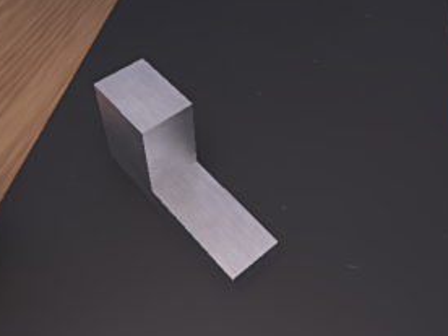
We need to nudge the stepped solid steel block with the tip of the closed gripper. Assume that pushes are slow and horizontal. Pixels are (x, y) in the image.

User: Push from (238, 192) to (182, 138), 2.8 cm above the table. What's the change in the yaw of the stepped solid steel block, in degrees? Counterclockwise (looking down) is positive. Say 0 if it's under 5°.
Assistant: 7
